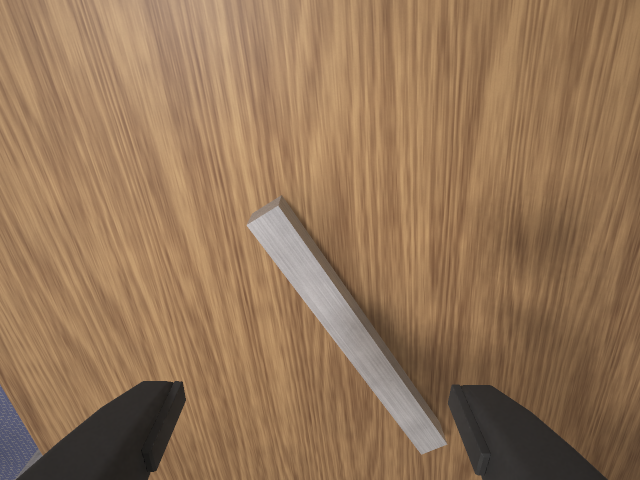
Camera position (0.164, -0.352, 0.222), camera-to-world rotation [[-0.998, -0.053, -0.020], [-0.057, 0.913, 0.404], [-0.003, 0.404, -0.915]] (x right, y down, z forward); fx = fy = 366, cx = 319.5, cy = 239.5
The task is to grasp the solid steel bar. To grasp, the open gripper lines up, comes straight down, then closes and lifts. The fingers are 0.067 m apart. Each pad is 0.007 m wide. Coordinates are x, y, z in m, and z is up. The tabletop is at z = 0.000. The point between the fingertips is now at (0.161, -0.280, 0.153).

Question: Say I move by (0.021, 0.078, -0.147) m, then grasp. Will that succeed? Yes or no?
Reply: No
